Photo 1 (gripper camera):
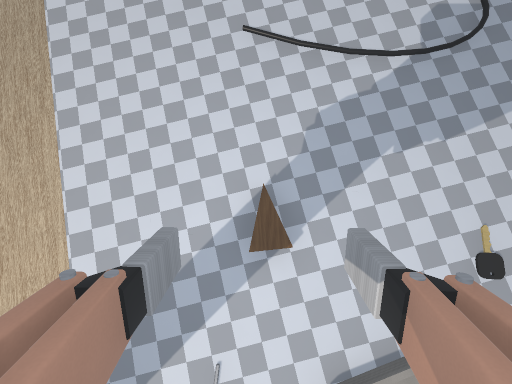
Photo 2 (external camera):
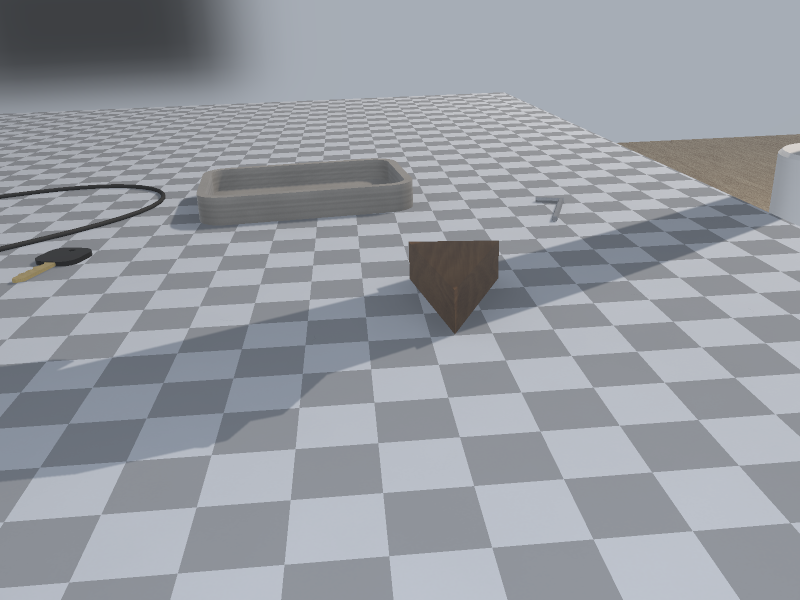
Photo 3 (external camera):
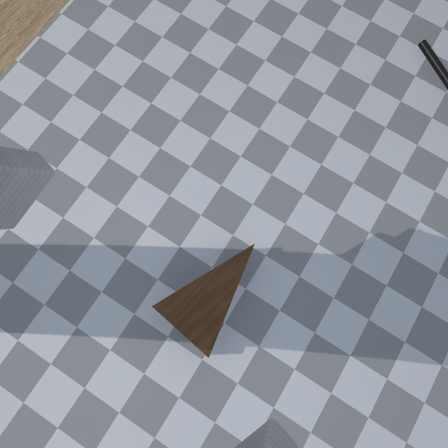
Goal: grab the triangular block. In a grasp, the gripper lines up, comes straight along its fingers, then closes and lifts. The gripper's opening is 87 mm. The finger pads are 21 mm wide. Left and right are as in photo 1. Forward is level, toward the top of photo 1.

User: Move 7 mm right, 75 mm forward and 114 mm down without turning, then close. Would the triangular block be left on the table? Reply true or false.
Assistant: true
